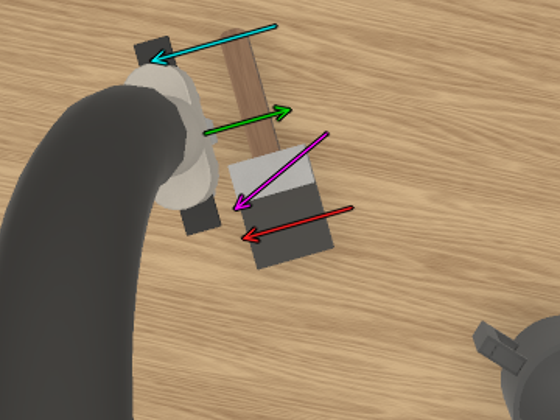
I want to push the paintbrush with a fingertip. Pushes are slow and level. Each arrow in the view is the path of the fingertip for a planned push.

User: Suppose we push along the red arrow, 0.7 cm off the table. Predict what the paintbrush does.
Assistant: It slides, and turns clockwise by about 35° (seen from above).
